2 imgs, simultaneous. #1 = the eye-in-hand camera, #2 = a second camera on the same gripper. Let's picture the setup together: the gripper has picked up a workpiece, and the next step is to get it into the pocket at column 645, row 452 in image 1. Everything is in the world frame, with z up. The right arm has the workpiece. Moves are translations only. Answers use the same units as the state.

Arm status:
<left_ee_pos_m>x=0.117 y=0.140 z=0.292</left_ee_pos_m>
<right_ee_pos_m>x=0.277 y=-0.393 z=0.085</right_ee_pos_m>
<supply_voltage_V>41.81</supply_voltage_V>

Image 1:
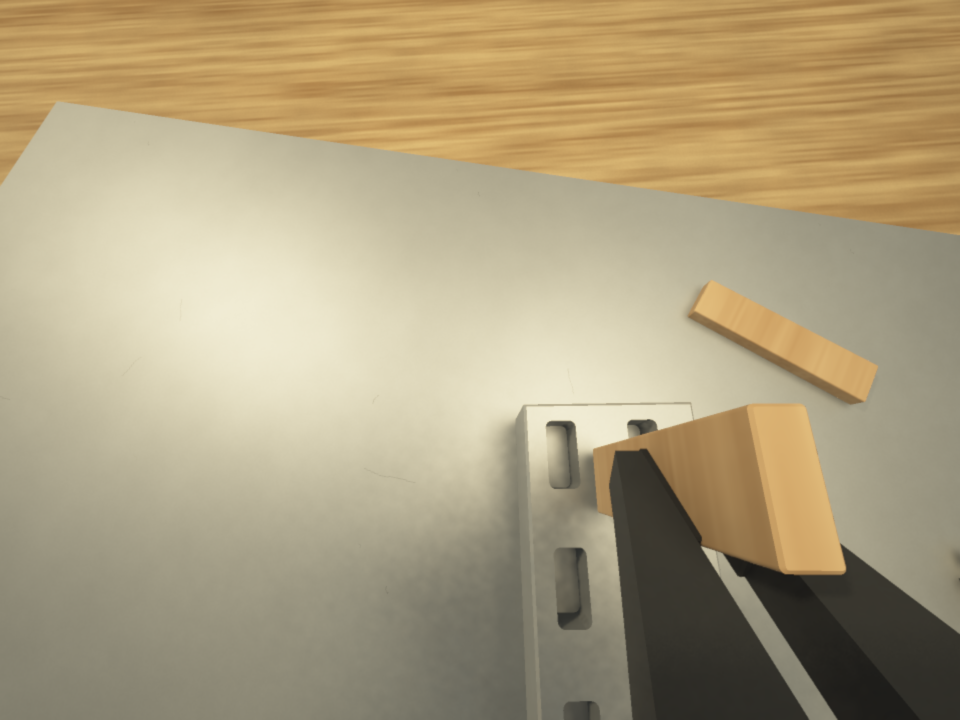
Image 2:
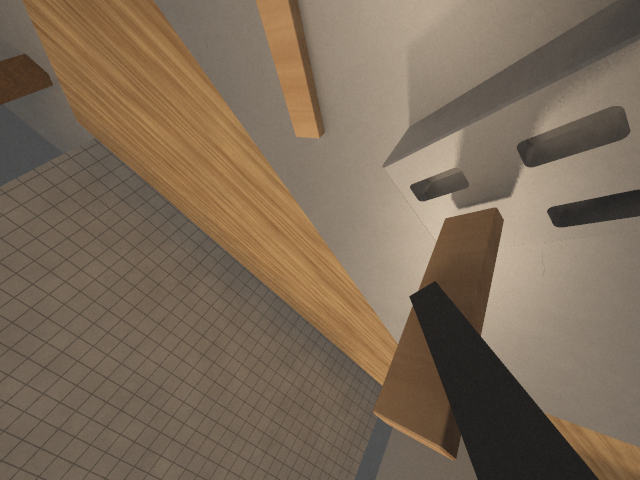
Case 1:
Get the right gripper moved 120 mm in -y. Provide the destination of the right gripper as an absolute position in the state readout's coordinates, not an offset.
x=0.277 y=-0.513 z=0.085
